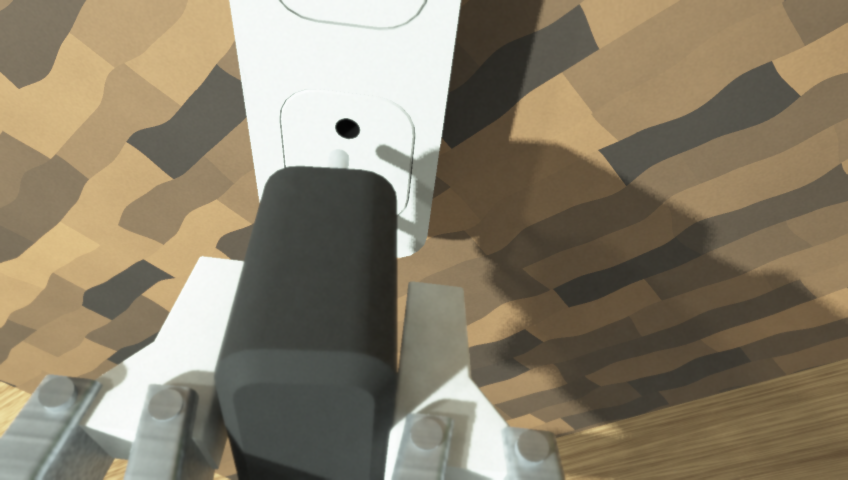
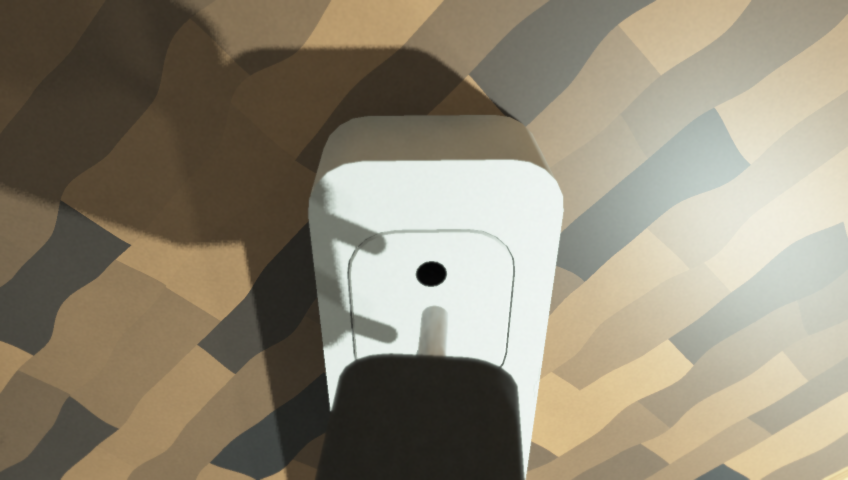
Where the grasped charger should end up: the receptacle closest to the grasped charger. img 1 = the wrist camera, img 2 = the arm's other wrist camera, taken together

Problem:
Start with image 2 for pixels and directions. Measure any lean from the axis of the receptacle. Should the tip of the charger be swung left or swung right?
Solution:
It should be swung left.

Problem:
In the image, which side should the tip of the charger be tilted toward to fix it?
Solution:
Left

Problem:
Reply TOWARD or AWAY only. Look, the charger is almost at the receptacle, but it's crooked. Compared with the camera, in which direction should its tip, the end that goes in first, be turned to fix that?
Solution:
AWAY

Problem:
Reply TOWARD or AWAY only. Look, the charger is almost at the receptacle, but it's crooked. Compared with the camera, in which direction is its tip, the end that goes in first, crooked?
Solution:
TOWARD

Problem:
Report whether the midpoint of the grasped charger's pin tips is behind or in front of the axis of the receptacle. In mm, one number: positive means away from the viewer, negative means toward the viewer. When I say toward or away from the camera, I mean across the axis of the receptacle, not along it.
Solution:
0.0
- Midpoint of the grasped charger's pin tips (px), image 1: (339, 192)
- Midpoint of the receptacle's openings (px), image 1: (347, 162)
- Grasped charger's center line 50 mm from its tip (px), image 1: (316, 383)
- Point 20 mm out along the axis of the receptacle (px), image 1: (332, 222)
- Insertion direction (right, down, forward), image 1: [0.07, -0.73, 0.67]
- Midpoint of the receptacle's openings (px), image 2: (431, 316)
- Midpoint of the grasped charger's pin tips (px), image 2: (434, 353)
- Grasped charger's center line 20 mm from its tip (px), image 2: (427, 454)
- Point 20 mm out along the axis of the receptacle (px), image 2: (436, 394)
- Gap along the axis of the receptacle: 10.5 mm
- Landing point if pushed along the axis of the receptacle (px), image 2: (431, 316)
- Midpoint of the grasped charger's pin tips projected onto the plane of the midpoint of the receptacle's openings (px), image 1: (346, 162)

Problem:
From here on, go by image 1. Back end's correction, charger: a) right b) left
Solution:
b

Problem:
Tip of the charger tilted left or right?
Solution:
Left
